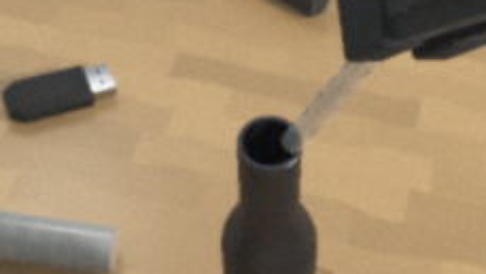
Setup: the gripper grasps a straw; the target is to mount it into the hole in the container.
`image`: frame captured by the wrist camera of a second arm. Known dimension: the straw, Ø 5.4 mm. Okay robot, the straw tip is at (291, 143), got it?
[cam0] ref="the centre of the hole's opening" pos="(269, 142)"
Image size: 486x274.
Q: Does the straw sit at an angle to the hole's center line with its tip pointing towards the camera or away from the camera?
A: Towards
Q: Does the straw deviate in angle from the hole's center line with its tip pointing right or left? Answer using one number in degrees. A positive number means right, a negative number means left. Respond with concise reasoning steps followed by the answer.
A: Tip at (291, 143)
30 mm back along its center line: (352, 73)
If it were straight, that would be at (293, 72)
The difference has a component of 59.9 px right
At about 4.45 px/mm, that's 59.9 / 4.45 = 13.5 mm
Its tail end leans asin(13.5 / 30) = 27° that way, so its tip points left
So: -27
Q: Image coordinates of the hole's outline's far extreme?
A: (270, 119)
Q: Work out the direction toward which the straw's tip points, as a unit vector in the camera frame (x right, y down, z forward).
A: [-0.43, 0.60, 0.67]
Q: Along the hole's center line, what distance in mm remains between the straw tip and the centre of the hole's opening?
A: 1.3 mm
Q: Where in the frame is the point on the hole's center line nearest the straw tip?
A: (269, 139)
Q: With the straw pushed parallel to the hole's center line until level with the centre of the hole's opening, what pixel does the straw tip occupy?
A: (290, 146)
